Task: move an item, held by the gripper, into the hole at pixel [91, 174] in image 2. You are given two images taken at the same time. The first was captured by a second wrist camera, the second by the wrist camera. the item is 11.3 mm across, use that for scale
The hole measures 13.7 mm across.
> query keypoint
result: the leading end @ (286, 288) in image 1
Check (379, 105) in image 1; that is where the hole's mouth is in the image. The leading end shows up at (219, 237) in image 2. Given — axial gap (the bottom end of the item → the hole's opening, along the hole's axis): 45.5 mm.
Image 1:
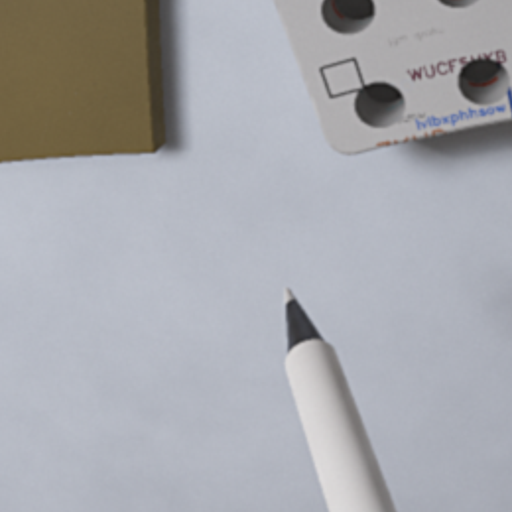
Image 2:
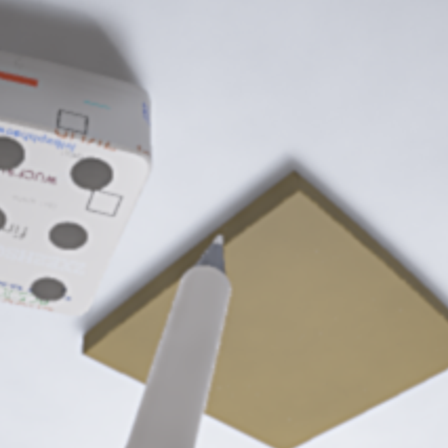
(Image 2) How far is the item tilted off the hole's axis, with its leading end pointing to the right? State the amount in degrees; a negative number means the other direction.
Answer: 12
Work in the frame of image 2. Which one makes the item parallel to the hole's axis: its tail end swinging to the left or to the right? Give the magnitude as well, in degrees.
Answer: Right, 12°
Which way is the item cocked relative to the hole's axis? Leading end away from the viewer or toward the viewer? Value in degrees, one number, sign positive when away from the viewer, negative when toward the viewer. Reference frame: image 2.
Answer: 18
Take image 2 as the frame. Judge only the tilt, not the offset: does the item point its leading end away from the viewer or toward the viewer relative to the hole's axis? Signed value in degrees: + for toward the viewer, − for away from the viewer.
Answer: -18
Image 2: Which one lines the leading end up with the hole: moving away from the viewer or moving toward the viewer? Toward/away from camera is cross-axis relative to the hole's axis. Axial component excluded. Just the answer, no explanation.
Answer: Away
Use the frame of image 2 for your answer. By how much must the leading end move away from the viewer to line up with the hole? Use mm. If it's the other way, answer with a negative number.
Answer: 15.0
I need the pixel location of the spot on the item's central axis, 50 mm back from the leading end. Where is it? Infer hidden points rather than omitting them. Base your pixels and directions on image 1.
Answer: (337, 438)
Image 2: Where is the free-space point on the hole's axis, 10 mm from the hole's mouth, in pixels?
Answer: (90, 194)
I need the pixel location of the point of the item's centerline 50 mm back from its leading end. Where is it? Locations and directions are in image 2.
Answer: (189, 345)
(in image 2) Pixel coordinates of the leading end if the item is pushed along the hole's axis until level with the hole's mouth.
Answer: (208, 133)
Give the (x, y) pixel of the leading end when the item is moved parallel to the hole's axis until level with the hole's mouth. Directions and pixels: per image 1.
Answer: (313, 212)
